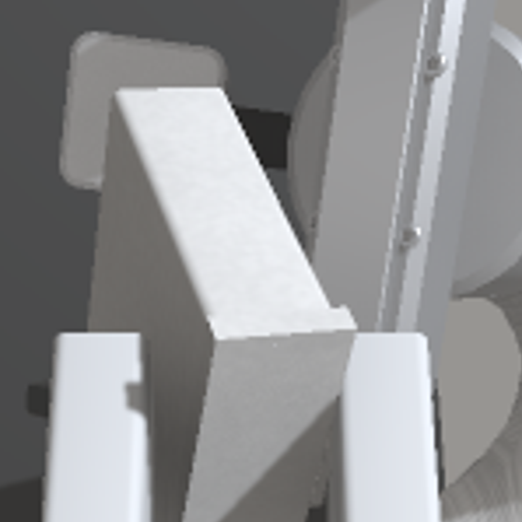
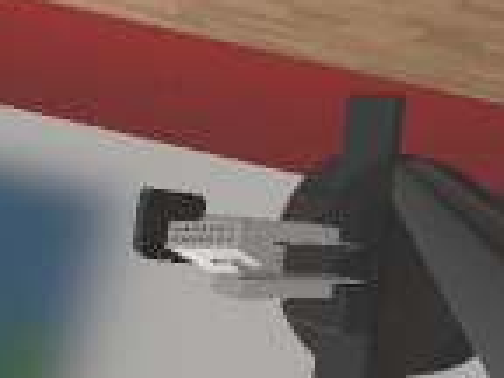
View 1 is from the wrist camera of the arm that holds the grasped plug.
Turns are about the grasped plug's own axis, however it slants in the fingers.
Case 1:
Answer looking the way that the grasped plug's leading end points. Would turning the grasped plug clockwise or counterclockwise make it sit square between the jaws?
counterclockwise
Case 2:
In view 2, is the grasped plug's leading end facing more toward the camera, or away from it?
toward
